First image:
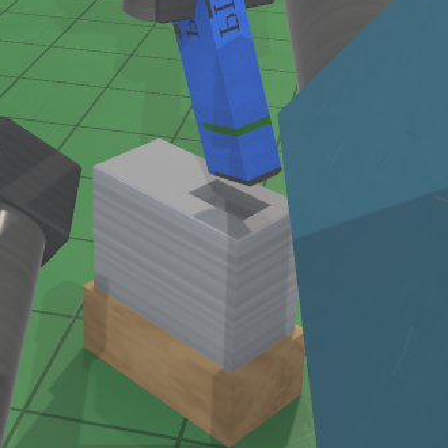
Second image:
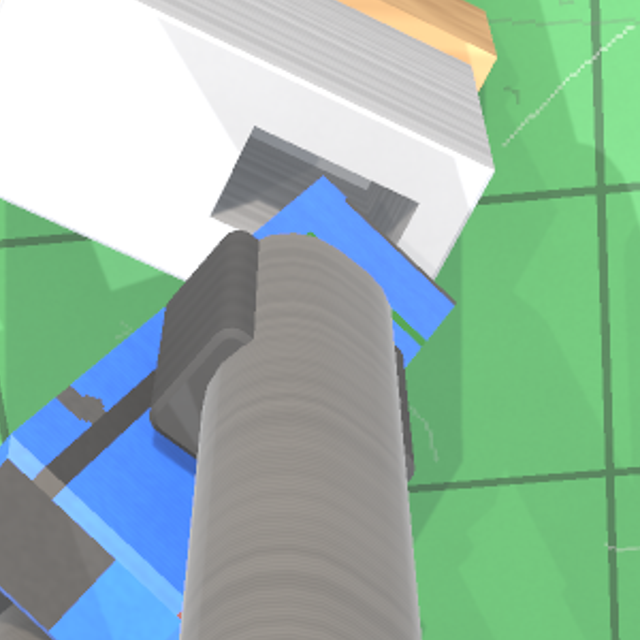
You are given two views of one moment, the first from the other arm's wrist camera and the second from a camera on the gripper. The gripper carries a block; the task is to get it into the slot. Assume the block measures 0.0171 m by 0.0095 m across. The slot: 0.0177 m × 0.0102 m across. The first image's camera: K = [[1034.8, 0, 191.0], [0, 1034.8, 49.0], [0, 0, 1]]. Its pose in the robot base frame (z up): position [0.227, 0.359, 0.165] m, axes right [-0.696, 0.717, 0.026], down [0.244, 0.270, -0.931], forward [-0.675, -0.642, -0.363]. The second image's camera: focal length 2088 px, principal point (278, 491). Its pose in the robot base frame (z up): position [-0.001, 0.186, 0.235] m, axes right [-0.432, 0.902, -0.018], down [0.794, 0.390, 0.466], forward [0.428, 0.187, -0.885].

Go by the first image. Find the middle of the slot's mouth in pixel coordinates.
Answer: (229, 199)
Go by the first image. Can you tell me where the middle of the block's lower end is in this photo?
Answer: (245, 175)
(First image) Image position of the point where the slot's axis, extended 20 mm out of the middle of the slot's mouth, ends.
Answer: (232, 123)
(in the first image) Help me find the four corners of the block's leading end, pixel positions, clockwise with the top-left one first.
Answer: (214, 175), (241, 164), (277, 174), (250, 186)
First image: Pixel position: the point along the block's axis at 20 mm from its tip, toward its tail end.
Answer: (226, 93)
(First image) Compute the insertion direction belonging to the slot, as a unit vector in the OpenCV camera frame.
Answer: [-0.03, 0.93, 0.36]
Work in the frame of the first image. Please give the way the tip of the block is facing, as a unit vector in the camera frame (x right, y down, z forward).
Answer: [0.23, 0.95, 0.19]
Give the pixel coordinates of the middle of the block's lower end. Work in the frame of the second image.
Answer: (360, 271)
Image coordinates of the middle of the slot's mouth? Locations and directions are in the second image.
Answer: (314, 209)
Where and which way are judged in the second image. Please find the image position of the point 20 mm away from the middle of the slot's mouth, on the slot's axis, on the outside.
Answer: (313, 288)
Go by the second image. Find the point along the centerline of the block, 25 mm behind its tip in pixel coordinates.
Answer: (278, 355)
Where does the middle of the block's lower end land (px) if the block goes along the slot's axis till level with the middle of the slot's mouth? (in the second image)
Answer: (359, 238)
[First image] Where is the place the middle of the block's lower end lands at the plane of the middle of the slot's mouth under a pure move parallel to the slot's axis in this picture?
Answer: (243, 208)
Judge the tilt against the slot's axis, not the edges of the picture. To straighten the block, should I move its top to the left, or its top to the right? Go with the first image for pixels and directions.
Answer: Top to the right
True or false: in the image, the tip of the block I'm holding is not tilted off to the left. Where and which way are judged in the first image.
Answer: True
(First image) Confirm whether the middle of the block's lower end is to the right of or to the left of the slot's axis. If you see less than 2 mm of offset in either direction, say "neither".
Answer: right
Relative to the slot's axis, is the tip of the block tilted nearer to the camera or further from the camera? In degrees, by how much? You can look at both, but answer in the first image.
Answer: nearer, 9 degrees
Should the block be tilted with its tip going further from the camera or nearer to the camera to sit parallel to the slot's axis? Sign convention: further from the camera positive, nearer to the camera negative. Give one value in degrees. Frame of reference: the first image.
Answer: 9
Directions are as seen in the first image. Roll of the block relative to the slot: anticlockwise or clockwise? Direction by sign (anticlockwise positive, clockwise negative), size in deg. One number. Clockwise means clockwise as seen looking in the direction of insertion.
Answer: -14
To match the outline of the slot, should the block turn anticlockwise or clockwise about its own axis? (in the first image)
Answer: anticlockwise
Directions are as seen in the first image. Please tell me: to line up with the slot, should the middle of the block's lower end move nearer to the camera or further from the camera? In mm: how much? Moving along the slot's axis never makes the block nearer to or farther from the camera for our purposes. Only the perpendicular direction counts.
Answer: further, 4 mm
